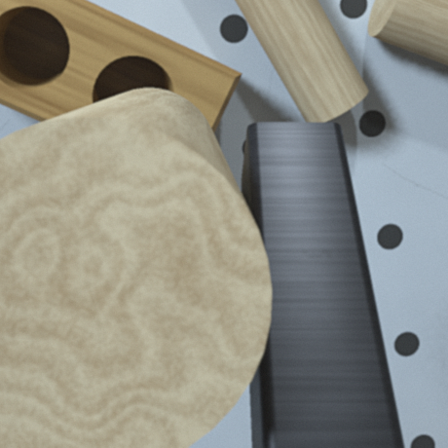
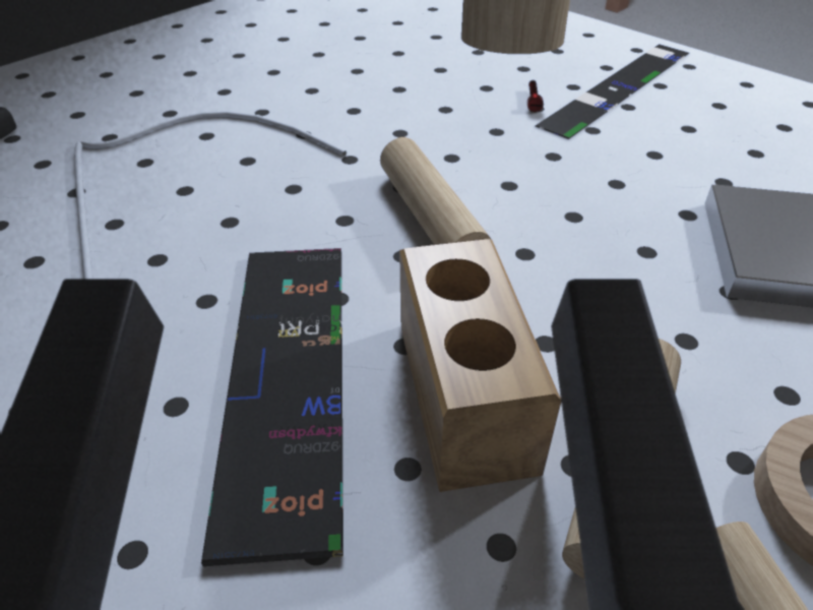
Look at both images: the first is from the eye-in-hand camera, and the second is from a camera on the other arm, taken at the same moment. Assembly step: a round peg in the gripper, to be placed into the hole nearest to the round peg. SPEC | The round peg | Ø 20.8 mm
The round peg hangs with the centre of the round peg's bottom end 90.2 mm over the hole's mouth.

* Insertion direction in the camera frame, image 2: [0.01, 0.72, 0.69]
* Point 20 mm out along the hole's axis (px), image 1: (135, 105)
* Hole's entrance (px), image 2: (480, 343)
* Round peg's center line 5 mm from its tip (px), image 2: (514, 12)

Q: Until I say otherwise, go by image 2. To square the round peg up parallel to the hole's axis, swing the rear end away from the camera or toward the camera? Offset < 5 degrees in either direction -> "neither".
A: Toward

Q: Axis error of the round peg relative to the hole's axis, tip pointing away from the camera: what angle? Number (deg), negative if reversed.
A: -6
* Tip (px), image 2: (512, 39)
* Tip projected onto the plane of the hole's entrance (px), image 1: (133, 96)
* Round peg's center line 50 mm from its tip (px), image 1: (126, 209)
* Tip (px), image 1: (149, 156)
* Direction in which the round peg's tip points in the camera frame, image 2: [0.00, 0.80, 0.60]
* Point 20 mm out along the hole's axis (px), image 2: (485, 294)
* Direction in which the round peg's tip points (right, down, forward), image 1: [0.00, -0.10, 0.99]
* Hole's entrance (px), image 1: (133, 96)
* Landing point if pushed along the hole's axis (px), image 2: (480, 343)
